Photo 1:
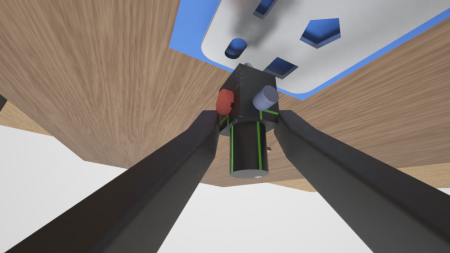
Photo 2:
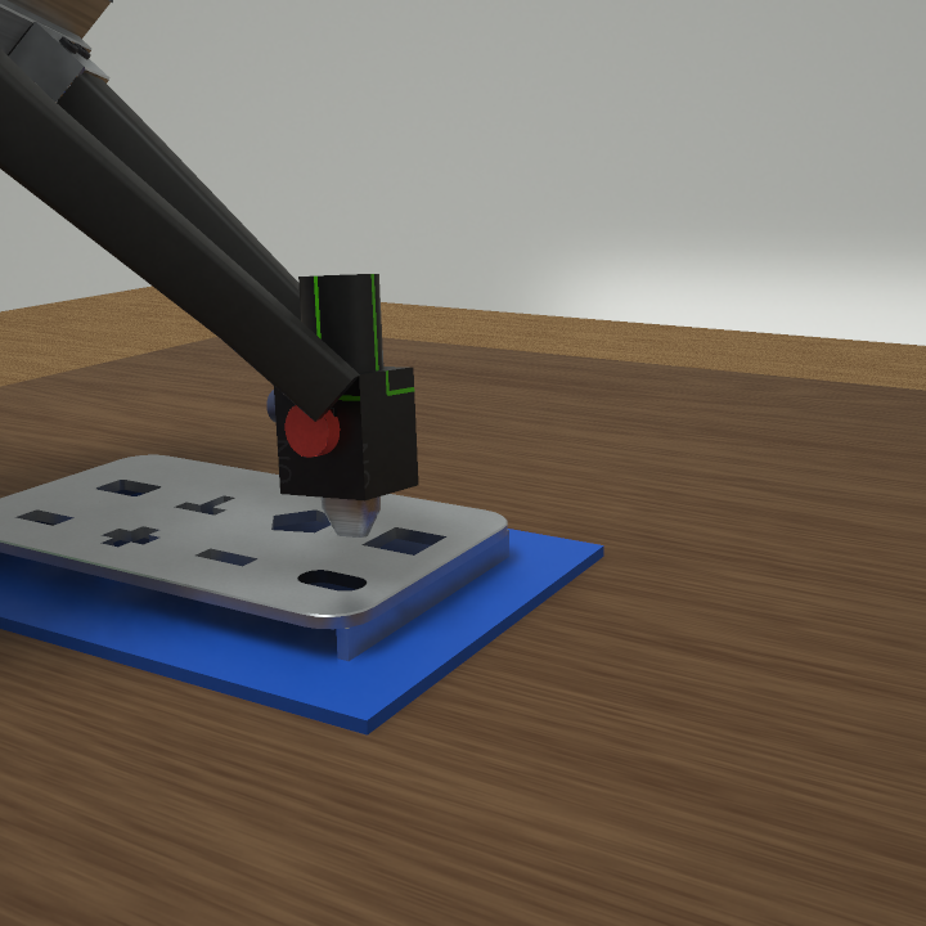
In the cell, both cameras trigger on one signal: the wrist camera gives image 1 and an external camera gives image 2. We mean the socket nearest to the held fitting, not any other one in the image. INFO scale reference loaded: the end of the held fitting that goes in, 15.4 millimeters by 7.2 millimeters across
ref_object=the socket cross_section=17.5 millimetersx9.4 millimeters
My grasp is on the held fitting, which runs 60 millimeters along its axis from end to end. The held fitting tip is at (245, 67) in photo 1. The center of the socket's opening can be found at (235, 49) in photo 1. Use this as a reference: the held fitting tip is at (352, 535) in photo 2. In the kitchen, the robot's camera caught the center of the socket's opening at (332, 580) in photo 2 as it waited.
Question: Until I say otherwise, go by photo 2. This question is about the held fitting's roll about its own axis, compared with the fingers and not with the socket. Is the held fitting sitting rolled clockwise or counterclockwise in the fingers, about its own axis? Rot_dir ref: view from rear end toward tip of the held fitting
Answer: clockwise
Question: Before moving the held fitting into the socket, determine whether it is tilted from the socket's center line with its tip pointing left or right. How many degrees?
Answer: right, 1 degree
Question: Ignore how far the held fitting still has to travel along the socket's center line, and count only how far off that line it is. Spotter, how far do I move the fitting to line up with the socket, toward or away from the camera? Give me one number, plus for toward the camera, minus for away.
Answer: +6 mm
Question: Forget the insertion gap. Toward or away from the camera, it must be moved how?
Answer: Toward the camera
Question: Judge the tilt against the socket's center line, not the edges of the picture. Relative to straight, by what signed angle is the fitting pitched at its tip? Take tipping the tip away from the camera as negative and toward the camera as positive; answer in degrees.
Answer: +8°
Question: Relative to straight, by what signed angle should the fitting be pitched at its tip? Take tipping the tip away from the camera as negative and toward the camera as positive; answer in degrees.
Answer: -8°
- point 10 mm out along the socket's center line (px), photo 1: (233, 63)
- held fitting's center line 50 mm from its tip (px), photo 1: (248, 151)
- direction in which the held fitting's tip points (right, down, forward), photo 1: [0.01, -0.90, 0.43]
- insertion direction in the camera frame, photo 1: [0.13, -0.91, 0.39]
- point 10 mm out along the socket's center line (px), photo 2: (330, 539)
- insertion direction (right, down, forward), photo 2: [0.01, 0.96, 0.28]
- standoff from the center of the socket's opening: 9 mm
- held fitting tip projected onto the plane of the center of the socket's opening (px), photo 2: (353, 570)
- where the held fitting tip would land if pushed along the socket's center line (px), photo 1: (246, 55)
